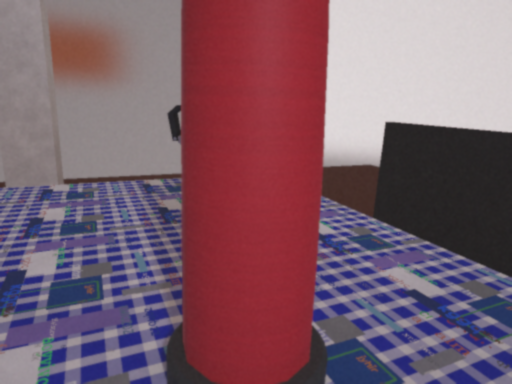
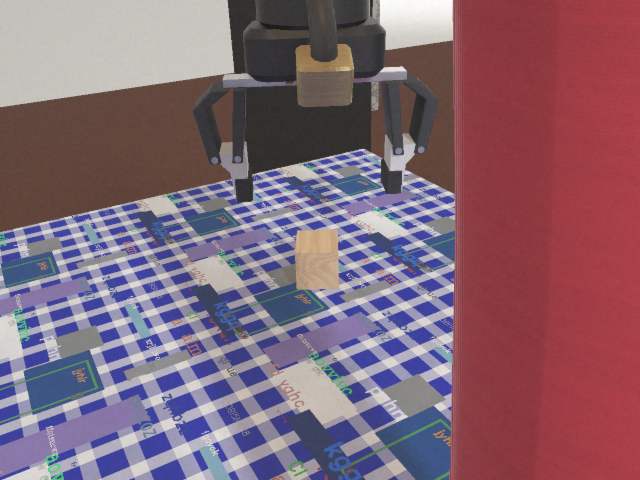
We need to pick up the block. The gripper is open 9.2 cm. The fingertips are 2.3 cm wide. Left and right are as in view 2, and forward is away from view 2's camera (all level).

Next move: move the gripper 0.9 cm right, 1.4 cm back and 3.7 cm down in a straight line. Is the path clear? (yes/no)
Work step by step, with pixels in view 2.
Path of the gripper's tip: (318, 190) to (332, 246)
Height above the table: 6.6 cm to 2.9 cm
Nothing is in the way.
Answer: yes
